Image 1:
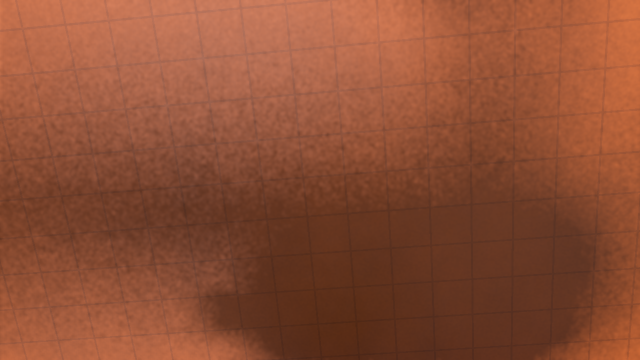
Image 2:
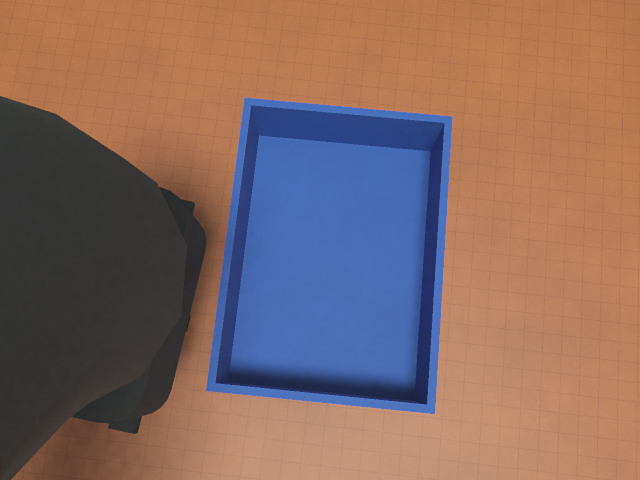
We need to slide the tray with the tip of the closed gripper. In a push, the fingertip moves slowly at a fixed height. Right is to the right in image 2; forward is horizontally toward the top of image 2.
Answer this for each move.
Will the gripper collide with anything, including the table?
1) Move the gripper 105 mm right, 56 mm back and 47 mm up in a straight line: Yes.
